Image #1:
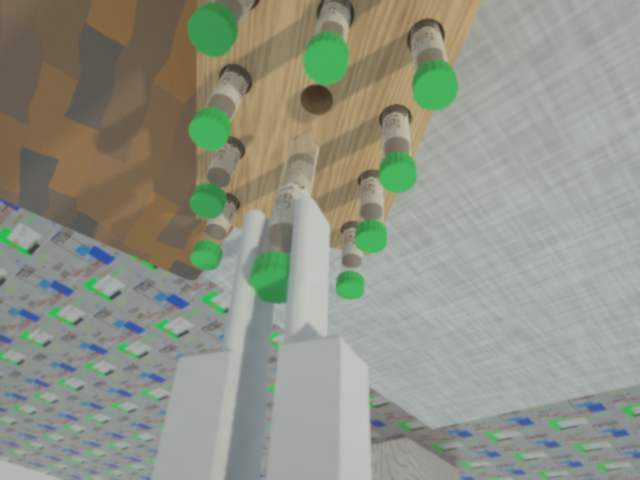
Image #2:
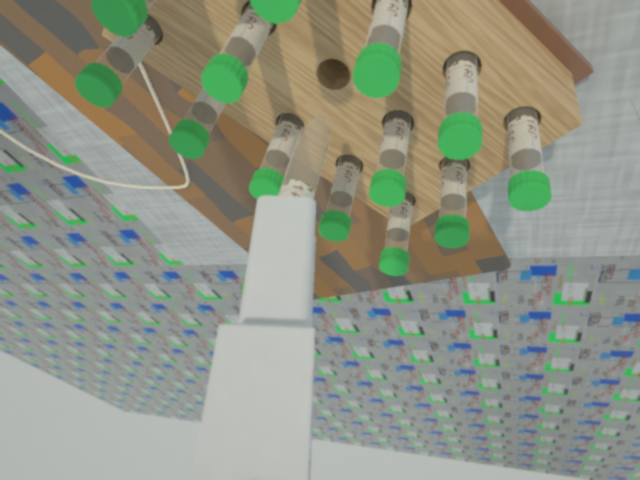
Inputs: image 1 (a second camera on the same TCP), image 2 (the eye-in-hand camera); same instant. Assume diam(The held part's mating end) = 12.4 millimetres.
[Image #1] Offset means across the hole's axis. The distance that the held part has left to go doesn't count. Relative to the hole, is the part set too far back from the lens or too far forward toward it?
Too far back from the lens, 1 mm.

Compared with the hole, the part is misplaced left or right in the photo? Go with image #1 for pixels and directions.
Left

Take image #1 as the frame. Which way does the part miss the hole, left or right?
left
